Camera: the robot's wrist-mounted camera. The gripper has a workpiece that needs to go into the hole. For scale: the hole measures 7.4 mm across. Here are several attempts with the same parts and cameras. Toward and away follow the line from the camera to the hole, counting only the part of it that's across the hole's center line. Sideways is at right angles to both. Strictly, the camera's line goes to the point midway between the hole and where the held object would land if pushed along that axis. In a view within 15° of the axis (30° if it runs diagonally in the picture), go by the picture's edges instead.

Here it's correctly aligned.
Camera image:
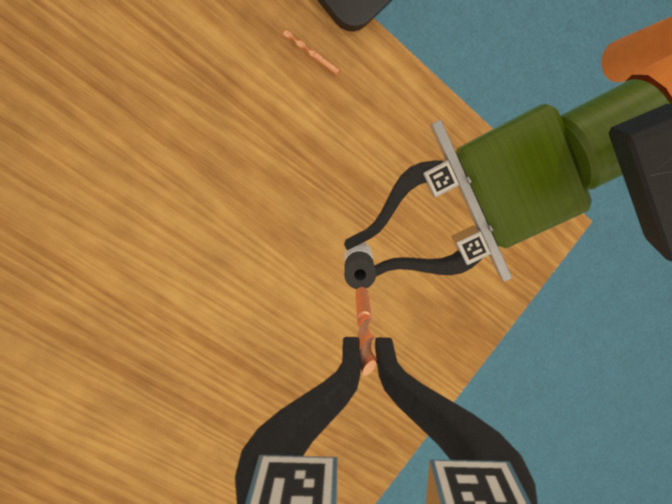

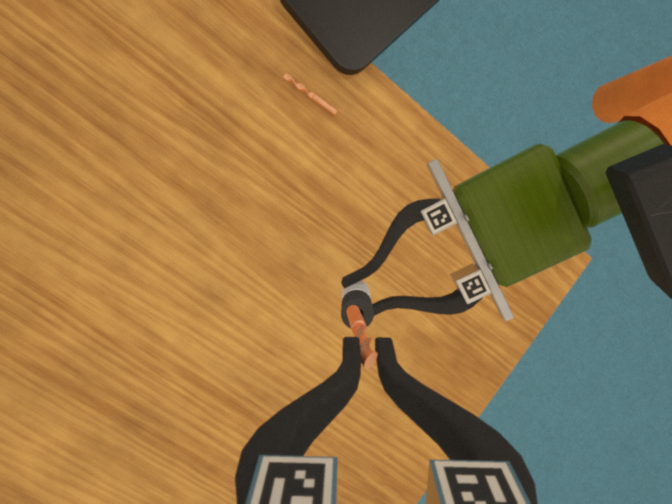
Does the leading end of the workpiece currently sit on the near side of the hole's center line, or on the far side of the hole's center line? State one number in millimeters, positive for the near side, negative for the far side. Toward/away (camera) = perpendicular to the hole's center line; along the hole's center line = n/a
8
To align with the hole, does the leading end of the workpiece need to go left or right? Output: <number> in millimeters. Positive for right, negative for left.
2
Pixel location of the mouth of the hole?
(357, 314)
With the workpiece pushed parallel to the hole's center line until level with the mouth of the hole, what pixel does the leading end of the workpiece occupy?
(352, 300)

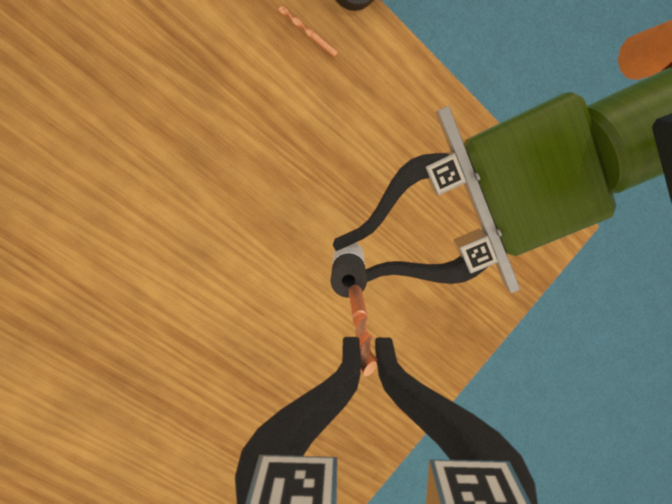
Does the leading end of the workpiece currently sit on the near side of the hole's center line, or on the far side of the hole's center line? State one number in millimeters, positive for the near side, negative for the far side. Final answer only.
-5
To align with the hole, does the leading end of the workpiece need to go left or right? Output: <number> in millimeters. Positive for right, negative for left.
-3
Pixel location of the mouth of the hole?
(348, 280)
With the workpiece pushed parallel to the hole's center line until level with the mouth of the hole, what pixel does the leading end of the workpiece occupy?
(355, 290)

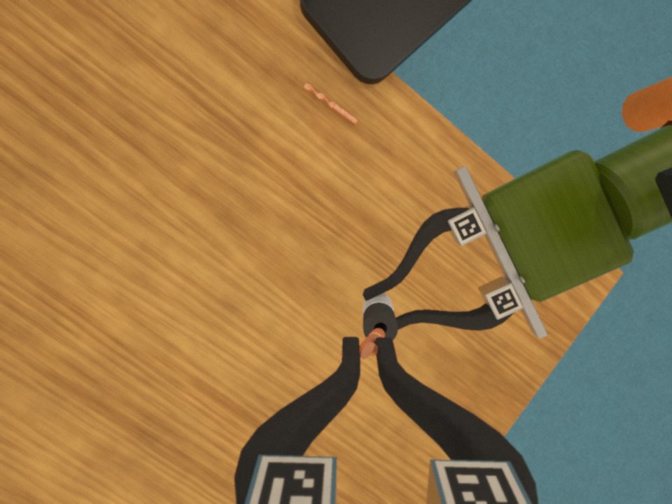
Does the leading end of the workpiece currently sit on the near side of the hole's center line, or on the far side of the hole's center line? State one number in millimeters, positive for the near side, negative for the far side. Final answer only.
0
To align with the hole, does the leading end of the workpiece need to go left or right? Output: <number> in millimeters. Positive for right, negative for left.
1
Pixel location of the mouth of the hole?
(380, 328)
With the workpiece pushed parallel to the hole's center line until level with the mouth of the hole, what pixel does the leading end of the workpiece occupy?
(377, 328)

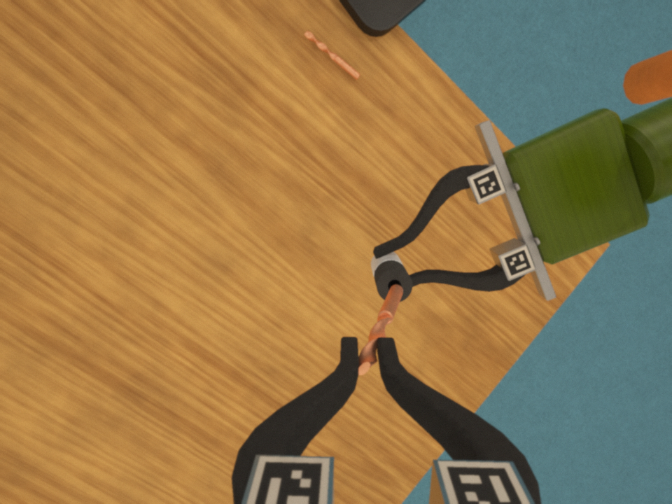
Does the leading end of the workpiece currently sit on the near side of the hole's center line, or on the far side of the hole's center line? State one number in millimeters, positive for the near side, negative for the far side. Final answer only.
0
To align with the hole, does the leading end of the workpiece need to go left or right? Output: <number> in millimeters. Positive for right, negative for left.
0
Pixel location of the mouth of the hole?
(394, 286)
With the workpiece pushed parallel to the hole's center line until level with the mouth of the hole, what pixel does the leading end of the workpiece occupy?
(395, 285)

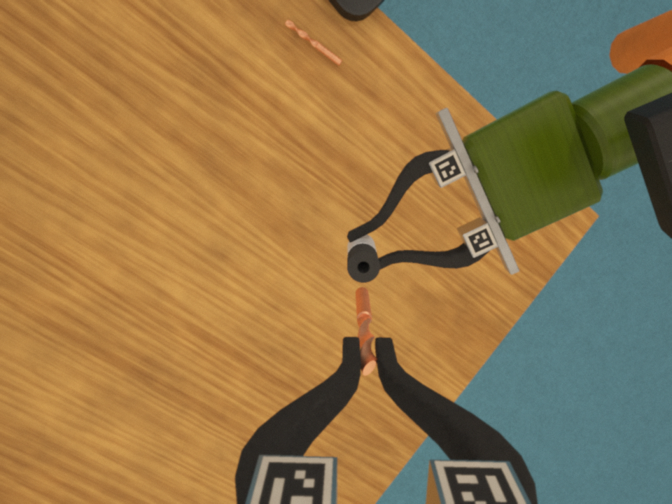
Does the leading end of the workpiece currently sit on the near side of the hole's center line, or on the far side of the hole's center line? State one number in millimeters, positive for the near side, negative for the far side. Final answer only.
-6
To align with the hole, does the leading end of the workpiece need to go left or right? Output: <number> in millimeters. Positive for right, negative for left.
2
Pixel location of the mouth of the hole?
(363, 267)
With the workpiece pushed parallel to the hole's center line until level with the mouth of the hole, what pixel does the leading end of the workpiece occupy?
(360, 277)

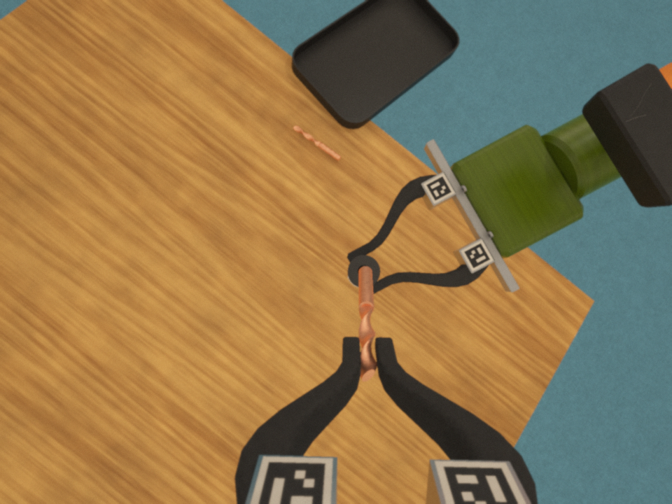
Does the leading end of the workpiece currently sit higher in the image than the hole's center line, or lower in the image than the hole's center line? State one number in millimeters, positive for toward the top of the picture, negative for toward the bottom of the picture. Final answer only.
-1
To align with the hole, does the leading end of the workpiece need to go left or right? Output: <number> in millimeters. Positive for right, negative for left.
1
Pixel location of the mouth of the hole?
(363, 271)
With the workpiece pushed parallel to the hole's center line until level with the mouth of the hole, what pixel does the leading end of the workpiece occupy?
(363, 273)

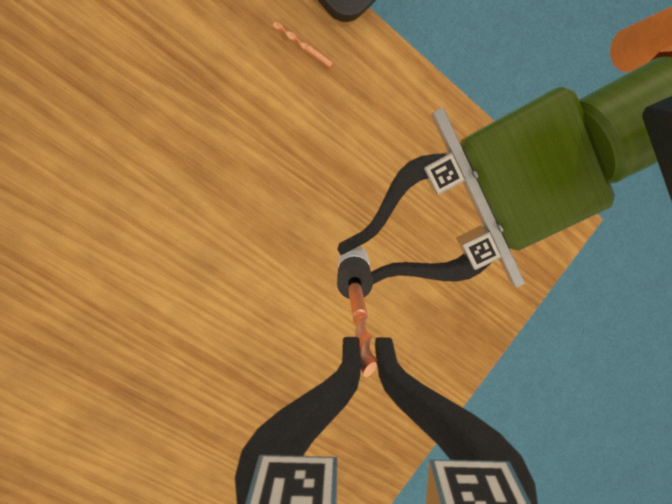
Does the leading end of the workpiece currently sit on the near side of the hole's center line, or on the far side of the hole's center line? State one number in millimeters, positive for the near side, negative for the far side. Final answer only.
-2
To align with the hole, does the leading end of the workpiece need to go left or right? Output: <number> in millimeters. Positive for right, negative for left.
0
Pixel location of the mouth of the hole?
(354, 283)
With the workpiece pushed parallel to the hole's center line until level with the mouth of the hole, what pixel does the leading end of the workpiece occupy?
(354, 286)
